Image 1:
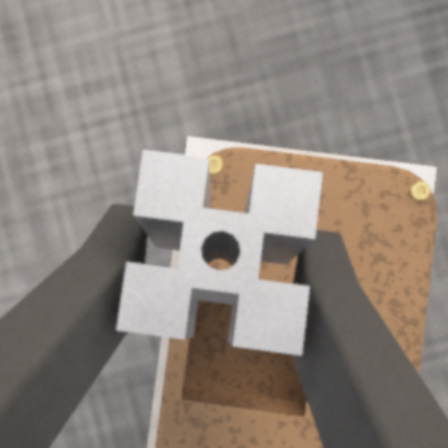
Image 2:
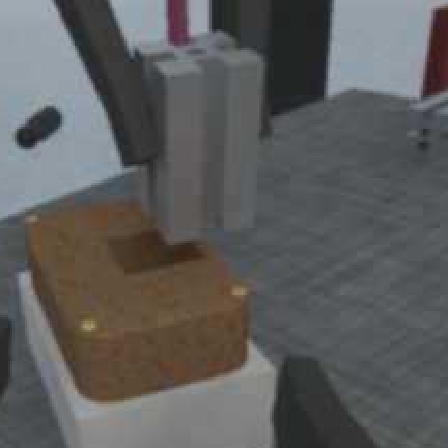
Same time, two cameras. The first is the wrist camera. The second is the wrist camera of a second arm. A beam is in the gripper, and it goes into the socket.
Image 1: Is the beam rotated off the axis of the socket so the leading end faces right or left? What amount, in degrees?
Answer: left, 2°

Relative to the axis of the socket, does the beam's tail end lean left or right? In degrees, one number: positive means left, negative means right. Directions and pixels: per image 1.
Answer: -2

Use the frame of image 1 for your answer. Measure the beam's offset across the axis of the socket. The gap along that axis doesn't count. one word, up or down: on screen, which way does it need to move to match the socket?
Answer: down

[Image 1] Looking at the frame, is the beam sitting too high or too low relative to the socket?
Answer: Too high

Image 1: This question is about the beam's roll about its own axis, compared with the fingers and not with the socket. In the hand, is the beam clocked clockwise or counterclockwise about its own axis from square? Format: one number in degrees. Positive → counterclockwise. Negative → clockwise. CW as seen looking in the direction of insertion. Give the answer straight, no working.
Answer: 0

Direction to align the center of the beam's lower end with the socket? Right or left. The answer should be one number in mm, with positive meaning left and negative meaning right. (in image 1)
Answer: -7

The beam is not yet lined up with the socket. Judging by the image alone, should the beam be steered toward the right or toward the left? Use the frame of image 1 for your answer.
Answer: Toward the right

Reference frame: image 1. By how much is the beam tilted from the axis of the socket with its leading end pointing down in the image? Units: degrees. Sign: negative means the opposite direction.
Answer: +6

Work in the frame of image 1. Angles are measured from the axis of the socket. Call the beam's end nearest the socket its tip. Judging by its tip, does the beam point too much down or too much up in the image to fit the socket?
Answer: down
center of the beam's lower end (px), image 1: [219, 273]
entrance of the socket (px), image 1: [250, 346]
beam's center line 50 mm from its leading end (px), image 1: [220, 253]
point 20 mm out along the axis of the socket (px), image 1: [251, 357]
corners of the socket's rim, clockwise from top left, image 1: [197, 276], [320, 292], [304, 417], [181, 399]
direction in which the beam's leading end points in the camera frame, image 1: [0.02, 0.16, 0.99]
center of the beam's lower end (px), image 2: [194, 214]
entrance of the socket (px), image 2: [153, 248]
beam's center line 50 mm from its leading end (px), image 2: [195, 69]
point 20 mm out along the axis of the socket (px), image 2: [150, 199]
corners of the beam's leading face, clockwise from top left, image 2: [138, 202], [216, 187], [253, 226], [168, 245]
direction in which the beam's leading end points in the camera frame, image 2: [0.05, 0.78, 0.62]
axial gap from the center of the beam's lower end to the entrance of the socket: 19 mm
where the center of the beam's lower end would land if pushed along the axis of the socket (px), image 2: [195, 263]
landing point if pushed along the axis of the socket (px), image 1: [220, 270]
